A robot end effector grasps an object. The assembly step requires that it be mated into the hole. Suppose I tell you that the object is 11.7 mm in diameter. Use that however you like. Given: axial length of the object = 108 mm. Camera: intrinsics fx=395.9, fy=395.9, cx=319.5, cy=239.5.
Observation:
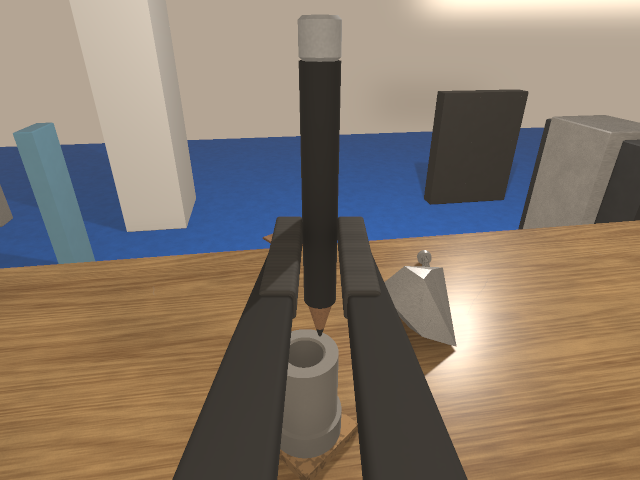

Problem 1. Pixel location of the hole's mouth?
(304, 351)
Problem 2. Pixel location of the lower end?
(319, 335)
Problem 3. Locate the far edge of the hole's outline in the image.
(304, 338)
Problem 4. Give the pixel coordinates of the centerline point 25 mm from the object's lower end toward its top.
(319, 281)
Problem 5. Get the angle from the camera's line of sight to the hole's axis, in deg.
47
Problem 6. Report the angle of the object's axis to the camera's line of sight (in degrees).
49
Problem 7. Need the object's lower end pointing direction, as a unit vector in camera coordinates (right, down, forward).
[0.00, 0.89, 0.46]
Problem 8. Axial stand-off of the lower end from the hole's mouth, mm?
13.9 mm
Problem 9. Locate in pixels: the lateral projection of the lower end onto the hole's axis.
(303, 325)
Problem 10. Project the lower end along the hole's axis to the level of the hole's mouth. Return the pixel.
(319, 362)
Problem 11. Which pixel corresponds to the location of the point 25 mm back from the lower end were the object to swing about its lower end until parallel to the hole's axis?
(319, 281)
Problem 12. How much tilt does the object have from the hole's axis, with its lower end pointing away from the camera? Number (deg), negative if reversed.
0
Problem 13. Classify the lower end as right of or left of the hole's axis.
right
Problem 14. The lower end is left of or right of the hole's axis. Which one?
right
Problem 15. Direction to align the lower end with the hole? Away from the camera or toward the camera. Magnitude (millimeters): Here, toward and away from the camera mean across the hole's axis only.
6.1 mm away
